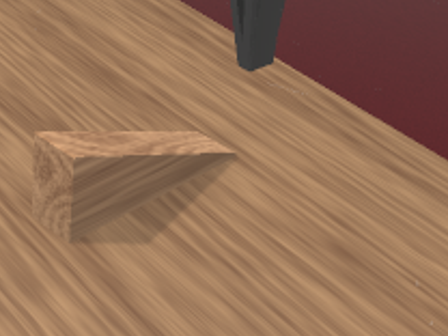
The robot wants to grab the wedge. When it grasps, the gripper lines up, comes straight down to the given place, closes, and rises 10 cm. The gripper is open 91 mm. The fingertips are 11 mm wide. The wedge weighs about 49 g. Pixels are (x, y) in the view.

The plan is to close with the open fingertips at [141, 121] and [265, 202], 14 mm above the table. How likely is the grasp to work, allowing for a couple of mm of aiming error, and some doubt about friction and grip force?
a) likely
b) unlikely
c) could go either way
c
